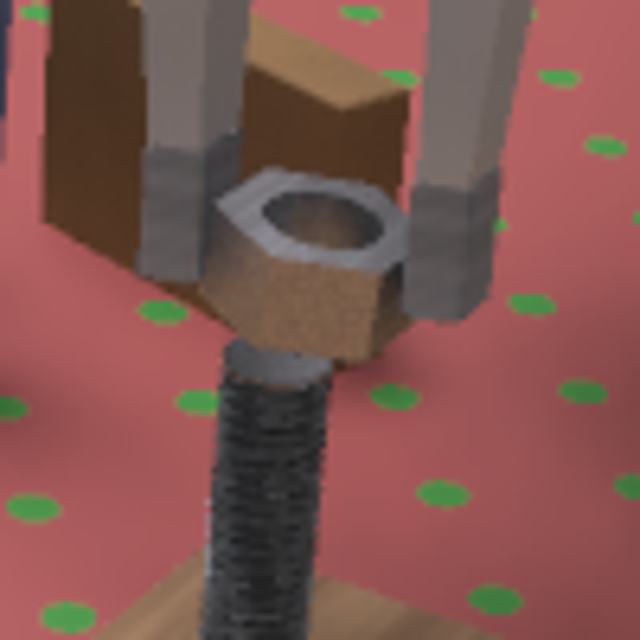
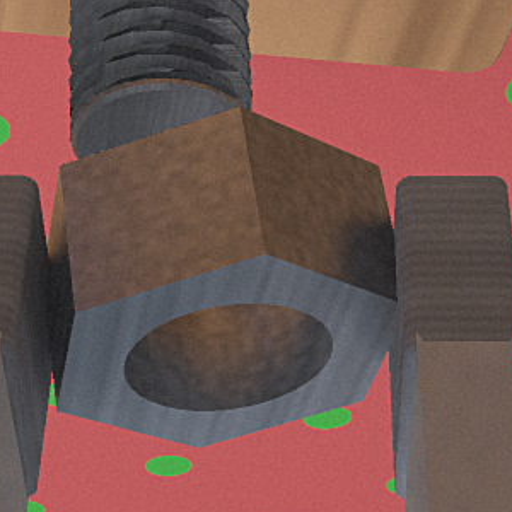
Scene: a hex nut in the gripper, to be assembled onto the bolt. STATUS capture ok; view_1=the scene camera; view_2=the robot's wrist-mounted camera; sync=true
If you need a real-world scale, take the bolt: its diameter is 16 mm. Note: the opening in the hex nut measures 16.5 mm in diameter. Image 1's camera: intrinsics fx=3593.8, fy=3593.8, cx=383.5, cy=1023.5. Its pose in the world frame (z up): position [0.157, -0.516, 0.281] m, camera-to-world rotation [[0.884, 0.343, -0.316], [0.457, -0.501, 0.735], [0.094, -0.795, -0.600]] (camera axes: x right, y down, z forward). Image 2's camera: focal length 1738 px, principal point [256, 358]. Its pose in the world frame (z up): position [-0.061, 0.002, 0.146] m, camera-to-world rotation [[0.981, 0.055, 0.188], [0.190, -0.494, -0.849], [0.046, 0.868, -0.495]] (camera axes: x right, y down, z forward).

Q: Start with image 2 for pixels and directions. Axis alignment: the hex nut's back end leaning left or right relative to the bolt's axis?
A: Right
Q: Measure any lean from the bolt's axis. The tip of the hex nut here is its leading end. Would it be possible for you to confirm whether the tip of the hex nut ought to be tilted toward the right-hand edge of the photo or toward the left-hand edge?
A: It ought to be tilted toward the right-hand edge.
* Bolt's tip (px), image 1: [277, 355]
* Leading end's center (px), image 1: [306, 310]
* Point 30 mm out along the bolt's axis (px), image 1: [294, 149]
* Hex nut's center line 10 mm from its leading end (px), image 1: [319, 244]
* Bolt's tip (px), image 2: [162, 144]
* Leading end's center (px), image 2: [206, 217]
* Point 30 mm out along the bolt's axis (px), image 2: [170, 465]
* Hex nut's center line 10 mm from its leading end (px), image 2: [222, 320]
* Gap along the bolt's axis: 7.5 mm
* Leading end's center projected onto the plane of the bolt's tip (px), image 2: [203, 143]
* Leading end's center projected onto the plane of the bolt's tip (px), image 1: [301, 361]
